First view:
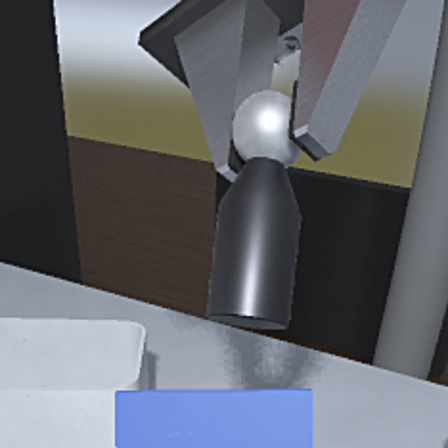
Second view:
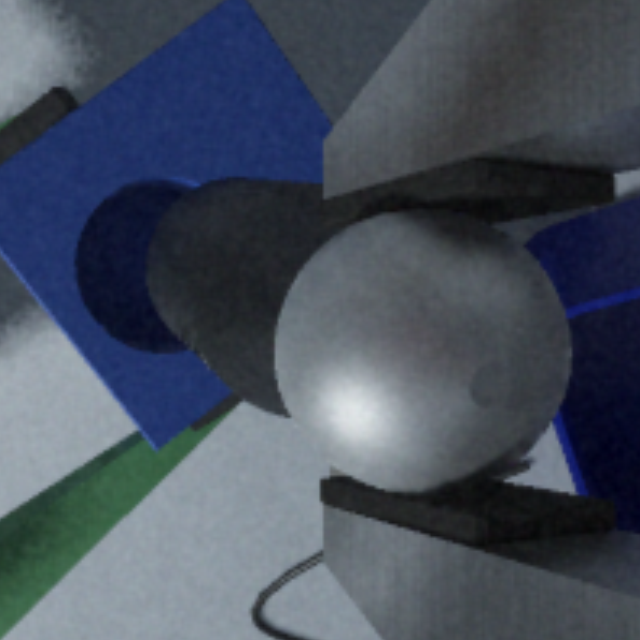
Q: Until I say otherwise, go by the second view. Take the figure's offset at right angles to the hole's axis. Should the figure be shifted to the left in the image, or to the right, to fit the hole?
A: It should be shifted to the left.
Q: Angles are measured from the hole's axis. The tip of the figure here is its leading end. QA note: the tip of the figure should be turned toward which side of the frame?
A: Right
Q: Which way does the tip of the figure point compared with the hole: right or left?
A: Left
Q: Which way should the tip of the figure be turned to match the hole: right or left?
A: Right
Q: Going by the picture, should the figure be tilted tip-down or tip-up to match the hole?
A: tip-down
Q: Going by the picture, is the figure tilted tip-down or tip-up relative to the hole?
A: tip-up
